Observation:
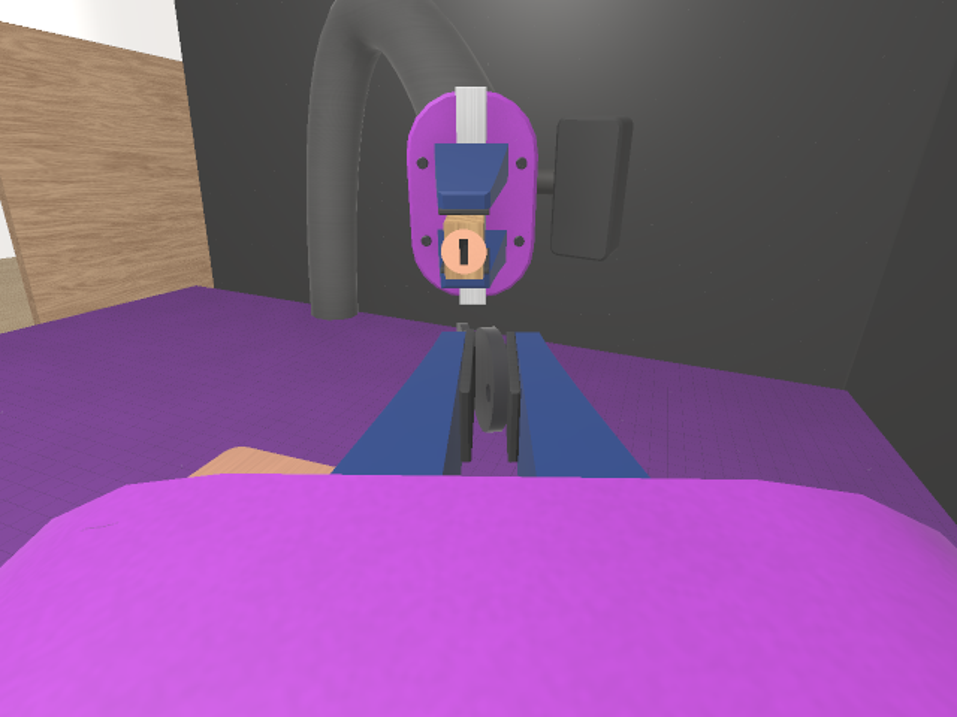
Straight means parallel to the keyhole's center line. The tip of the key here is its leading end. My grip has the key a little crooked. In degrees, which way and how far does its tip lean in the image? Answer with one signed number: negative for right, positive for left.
12.6°
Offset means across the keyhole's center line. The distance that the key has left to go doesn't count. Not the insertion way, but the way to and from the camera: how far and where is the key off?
16.4 mm too far from the camera
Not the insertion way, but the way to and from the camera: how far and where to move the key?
16.4 mm closer to the camera
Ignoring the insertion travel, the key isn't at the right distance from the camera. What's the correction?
Bring it closer to the camera.
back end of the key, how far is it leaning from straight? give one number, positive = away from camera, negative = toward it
-5.8°
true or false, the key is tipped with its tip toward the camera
false
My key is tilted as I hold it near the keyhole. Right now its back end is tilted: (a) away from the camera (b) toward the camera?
b
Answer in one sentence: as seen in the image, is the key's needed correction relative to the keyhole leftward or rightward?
Its needed correction is leftward.
